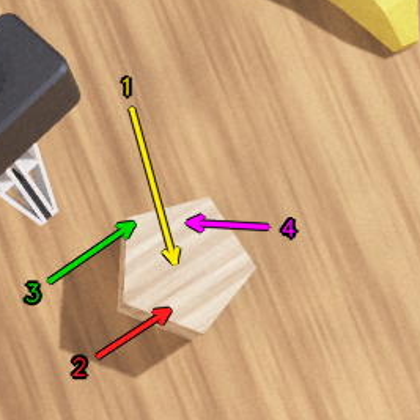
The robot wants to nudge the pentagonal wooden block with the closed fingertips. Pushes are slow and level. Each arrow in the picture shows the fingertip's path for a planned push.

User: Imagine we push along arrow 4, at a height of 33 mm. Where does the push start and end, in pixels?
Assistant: From [267, 227] to [188, 222]

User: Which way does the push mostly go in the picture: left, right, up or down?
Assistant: left

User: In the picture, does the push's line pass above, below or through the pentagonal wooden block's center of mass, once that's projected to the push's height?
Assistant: Above it

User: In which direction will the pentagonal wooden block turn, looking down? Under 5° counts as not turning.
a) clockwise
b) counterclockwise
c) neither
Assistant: b
